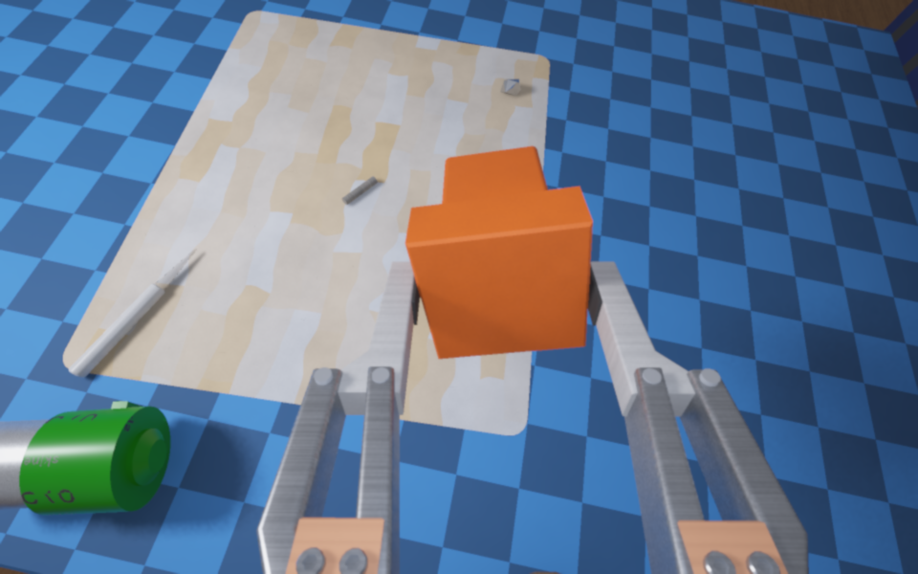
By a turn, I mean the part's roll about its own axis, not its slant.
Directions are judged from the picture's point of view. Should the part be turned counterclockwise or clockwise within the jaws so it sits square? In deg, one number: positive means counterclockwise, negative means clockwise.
-8.3
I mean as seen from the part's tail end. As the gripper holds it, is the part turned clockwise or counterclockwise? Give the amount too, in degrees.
Counterclockwise, 8.3°
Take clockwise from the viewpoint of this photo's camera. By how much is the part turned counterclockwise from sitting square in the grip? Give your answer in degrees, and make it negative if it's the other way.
8.3
